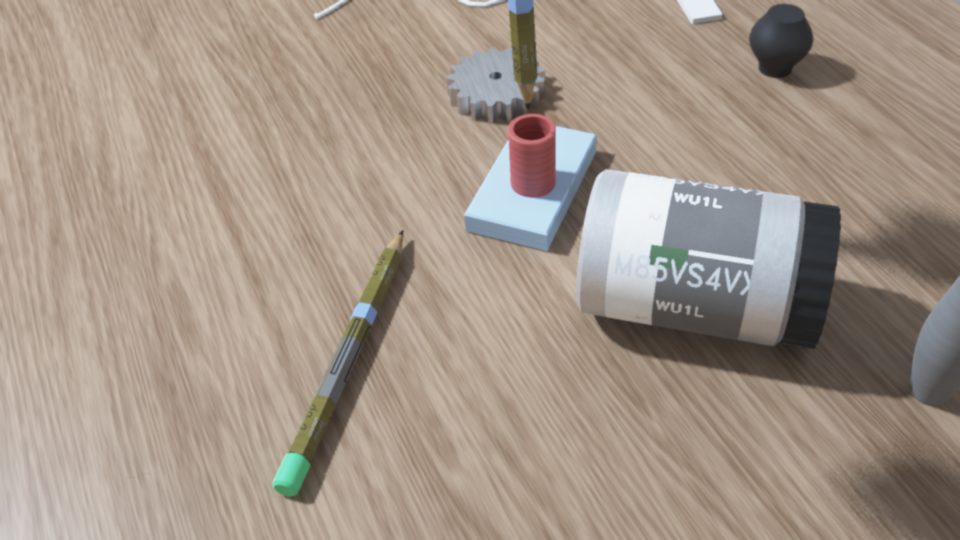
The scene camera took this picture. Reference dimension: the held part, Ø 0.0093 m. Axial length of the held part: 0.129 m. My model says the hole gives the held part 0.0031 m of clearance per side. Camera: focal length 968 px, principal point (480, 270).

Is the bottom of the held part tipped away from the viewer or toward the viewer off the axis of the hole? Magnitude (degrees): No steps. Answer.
Toward, 1 degree
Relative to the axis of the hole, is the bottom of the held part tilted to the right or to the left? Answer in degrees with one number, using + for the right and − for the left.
2
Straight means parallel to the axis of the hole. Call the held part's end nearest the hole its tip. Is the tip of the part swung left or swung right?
It's swung right.
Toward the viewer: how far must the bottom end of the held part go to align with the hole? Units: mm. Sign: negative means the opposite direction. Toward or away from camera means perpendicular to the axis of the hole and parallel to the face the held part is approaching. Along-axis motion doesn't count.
-1
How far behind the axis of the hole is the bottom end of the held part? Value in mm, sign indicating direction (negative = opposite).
-1
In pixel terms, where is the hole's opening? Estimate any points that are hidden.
(531, 128)
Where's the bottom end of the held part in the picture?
(527, 108)
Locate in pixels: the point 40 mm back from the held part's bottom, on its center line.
(522, 21)
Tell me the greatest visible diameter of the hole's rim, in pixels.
38 px
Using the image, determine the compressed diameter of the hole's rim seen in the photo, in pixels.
24 px
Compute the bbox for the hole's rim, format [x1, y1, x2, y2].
[513, 116, 550, 140]
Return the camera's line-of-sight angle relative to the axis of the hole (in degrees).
51 degrees
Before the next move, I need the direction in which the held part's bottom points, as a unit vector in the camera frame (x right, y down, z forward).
[0.09, 0.70, 0.71]
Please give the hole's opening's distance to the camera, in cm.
40.5 cm
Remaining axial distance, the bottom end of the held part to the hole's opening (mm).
11 mm
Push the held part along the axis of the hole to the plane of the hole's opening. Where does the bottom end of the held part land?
(528, 129)
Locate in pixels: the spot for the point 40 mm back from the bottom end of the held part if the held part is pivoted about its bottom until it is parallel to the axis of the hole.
(526, 22)
